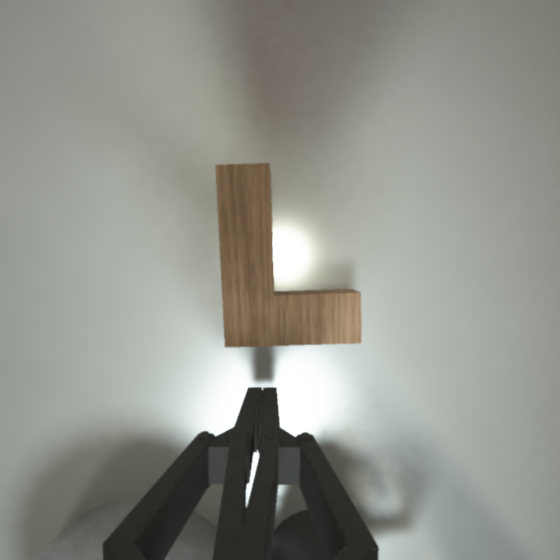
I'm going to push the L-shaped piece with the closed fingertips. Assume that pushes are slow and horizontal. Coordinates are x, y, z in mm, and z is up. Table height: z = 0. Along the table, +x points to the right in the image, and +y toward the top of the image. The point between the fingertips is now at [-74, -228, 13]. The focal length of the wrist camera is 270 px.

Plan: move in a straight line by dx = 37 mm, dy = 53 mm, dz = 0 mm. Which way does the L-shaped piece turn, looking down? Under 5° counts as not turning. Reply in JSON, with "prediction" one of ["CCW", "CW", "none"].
{"prediction": "CCW"}

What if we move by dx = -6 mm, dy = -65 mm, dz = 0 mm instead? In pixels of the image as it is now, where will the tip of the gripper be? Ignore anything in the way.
[254, 497]

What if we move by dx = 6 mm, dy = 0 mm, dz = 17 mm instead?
[271, 416]
